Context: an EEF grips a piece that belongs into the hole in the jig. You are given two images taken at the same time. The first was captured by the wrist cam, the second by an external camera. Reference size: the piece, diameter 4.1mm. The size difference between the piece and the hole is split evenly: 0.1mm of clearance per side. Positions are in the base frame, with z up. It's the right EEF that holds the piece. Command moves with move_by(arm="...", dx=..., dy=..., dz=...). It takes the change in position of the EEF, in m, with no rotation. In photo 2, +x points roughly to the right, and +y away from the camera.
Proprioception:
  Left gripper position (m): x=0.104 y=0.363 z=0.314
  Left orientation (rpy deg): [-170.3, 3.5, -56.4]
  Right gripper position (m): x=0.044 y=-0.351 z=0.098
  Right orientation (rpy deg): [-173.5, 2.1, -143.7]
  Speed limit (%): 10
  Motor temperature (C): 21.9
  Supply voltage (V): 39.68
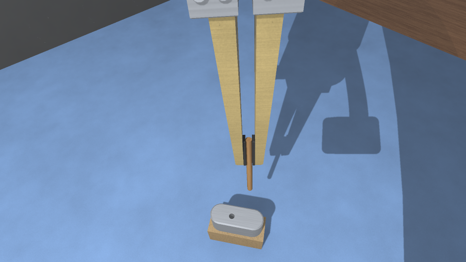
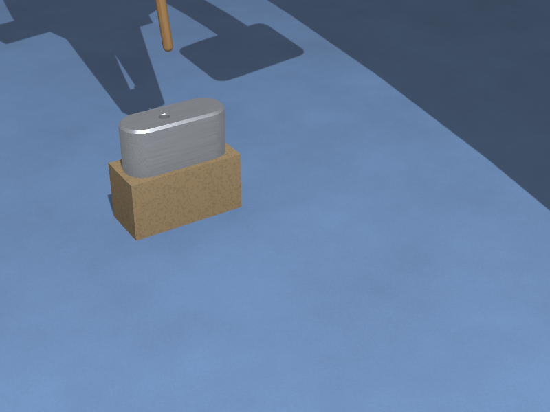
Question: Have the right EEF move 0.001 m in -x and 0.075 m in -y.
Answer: move_by(arm="right", dx=-0.001, dy=-0.075, dz=0.000)
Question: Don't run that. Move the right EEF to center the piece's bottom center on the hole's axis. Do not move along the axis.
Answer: move_by(arm="right", dx=-0.003, dy=-0.020, dz=0.000)
